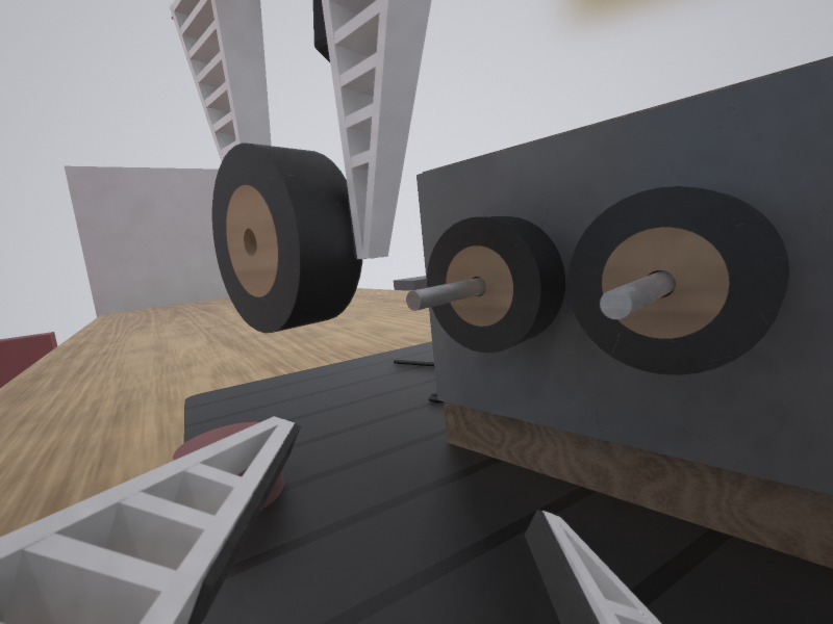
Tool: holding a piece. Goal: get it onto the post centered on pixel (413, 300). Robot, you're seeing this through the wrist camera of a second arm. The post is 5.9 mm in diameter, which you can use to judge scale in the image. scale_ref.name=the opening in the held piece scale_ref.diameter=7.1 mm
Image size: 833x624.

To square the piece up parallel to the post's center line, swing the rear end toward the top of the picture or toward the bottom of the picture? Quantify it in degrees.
0.0°

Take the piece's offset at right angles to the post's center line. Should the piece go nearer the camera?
Yes

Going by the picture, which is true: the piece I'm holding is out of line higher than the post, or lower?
higher
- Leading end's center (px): (312, 239)
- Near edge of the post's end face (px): (420, 300)
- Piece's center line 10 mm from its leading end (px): (280, 240)
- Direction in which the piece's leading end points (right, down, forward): [0.69, -0.17, 0.70]
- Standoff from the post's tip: 0.0183 m
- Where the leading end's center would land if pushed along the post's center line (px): (362, 236)
